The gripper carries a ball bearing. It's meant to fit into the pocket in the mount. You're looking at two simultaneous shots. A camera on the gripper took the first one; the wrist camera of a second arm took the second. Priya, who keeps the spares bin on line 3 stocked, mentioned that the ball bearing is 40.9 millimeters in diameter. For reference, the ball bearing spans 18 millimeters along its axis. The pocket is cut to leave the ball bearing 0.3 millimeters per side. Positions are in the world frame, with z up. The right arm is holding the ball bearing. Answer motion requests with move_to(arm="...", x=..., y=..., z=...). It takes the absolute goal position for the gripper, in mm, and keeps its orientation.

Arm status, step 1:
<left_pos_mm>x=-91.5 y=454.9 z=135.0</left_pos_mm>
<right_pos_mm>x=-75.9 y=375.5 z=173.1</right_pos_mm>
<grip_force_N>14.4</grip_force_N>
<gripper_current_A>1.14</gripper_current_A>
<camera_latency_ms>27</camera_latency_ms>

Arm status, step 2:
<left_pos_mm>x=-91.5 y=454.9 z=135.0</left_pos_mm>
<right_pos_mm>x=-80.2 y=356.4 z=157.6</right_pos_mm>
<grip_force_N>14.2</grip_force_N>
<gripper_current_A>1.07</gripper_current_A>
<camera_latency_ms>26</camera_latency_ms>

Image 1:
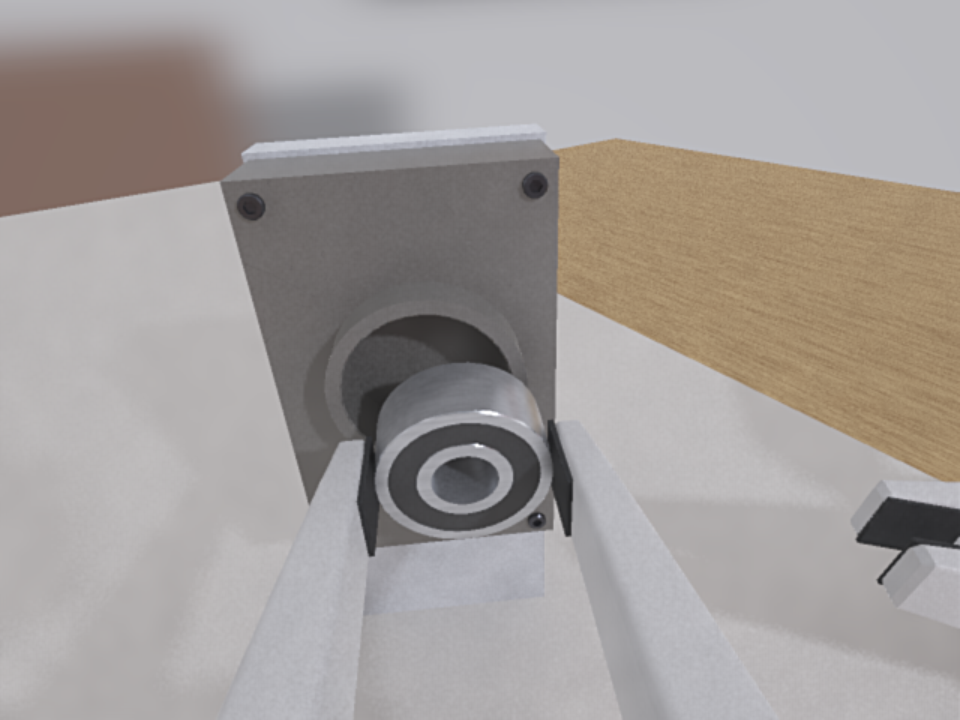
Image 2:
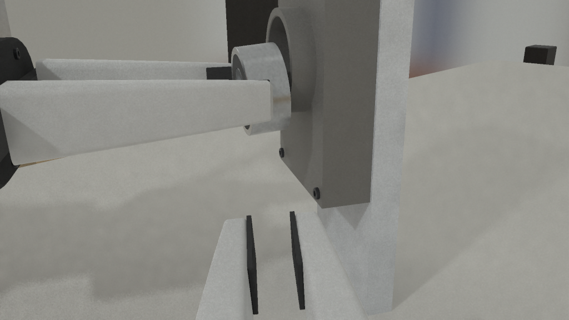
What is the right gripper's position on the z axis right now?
157.6

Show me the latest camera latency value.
26 ms

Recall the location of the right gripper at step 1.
x=-75.9 y=375.5 z=173.1
